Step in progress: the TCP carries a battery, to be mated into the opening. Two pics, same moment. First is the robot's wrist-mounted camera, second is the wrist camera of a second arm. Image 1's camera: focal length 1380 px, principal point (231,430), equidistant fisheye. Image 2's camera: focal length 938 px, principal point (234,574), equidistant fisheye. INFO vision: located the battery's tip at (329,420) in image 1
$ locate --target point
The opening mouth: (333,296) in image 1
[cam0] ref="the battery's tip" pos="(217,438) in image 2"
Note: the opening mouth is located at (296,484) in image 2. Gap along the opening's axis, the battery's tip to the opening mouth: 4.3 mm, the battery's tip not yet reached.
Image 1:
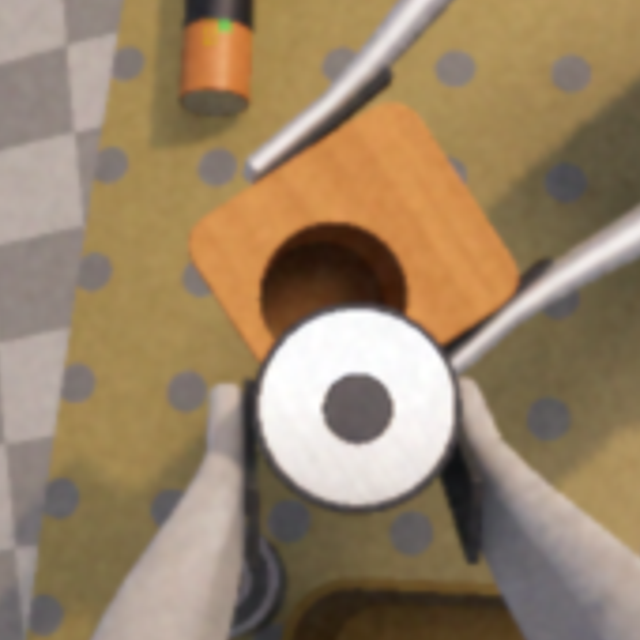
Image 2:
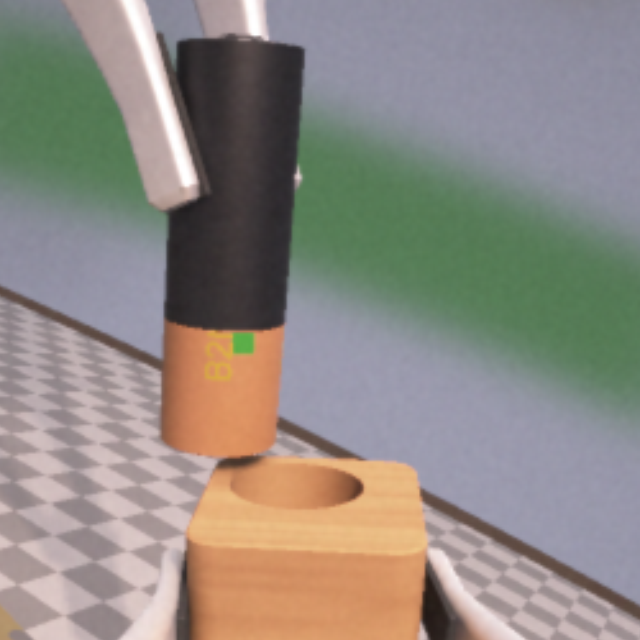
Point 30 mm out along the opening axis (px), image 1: (347,287)
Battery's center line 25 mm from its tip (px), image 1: (337,417)
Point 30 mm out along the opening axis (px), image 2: (299,309)
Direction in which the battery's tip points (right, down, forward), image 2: [-0.06, 0.89, 0.46]
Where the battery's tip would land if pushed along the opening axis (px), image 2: (217,461)
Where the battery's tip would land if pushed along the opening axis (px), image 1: (328,418)
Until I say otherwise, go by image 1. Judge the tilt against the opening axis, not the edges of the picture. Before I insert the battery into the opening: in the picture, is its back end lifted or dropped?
Lifted
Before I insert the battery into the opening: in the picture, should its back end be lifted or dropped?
Dropped
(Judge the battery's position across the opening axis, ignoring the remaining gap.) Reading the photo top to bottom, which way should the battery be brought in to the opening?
Toward the top
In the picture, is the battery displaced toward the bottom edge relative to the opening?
Yes
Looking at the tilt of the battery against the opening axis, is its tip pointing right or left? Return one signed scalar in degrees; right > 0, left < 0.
0.9
